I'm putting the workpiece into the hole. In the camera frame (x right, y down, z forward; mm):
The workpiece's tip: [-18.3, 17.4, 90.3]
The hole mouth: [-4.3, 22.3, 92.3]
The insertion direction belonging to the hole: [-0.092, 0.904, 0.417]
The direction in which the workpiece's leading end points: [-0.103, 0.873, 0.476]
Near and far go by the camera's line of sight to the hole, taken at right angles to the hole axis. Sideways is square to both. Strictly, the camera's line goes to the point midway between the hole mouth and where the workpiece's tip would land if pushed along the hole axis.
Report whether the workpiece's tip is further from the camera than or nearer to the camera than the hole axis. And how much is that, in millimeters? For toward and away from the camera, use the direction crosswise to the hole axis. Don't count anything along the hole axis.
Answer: further, 1 mm
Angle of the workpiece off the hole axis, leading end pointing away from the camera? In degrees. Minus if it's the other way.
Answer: 4
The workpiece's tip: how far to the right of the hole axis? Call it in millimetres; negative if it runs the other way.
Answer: -14
